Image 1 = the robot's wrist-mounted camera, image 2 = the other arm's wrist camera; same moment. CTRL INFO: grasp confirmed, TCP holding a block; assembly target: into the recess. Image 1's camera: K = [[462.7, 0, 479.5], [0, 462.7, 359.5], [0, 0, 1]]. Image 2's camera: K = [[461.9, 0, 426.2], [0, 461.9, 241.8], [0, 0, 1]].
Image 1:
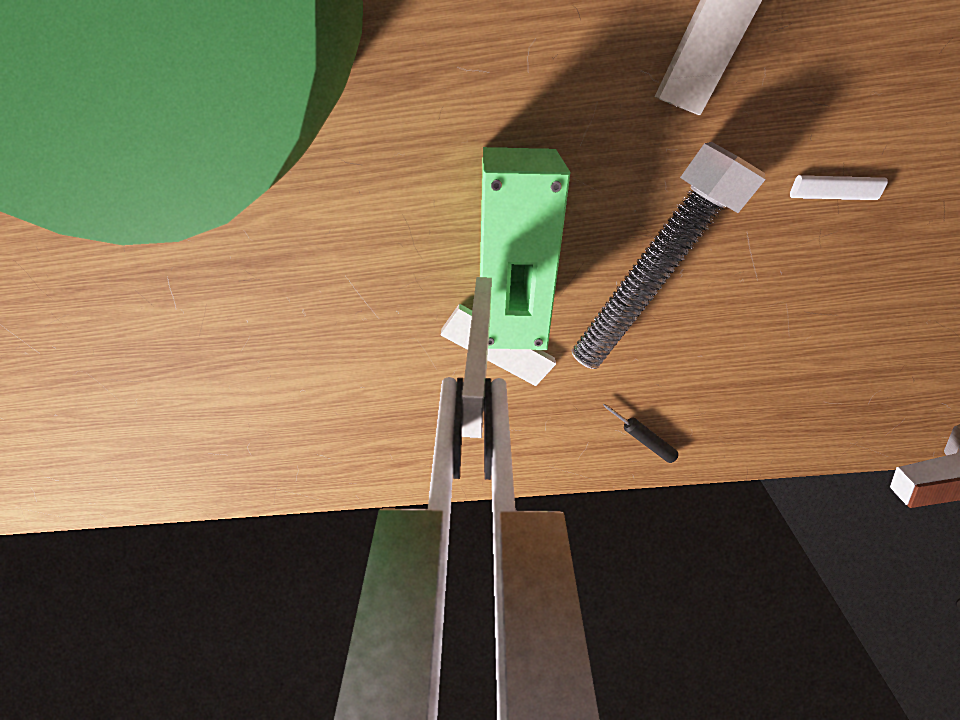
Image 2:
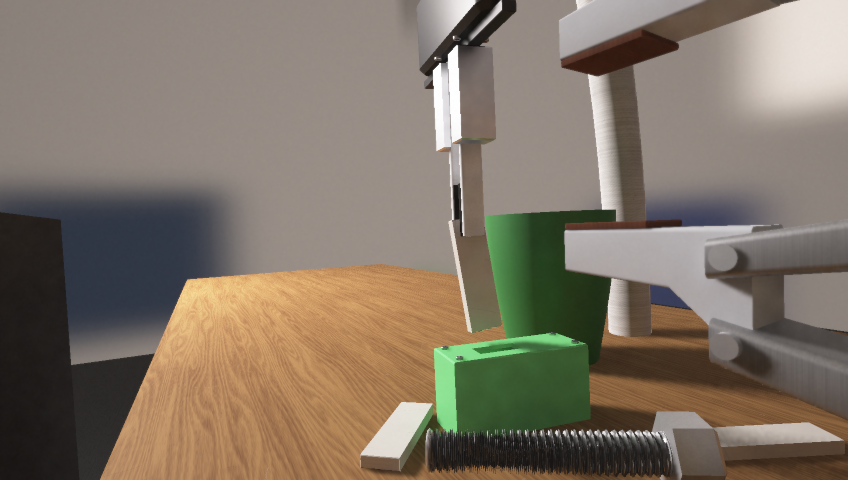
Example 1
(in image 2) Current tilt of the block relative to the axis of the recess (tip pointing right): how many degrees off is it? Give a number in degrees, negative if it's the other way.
7.6
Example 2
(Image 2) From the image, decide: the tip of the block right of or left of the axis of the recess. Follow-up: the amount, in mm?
6.9 mm left
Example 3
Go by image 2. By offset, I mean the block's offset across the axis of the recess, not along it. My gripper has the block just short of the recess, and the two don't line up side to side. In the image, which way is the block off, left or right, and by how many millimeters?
Left, 6.9 mm
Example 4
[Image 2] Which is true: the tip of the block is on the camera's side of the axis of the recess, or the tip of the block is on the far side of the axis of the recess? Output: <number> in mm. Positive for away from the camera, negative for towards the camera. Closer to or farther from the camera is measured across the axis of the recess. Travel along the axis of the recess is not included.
16.1
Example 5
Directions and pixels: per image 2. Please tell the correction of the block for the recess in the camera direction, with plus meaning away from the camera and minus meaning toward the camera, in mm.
-16.1 mm
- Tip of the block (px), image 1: [483, 296]
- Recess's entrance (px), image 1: [520, 290]
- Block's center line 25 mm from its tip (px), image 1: [480, 330]
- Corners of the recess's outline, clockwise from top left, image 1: [511, 265], [533, 266], [528, 312], [508, 312]
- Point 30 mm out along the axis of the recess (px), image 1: [525, 322]
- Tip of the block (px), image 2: [485, 328]
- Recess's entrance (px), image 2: [497, 348]
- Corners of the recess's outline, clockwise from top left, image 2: [475, 348], [511, 344], [518, 347], [482, 352]
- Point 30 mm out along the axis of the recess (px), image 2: [495, 299]
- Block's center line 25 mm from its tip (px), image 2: [478, 290]
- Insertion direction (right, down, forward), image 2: [0.05, 1.00, 0.03]
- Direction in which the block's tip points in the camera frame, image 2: [0.18, 0.98, 0.02]
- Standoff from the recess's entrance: 8.6 mm
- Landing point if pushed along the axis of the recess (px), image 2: [485, 341]
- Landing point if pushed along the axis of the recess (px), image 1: [483, 288]
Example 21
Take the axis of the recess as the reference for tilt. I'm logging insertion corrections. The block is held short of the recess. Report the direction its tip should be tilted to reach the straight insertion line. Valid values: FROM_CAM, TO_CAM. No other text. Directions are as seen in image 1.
FROM_CAM
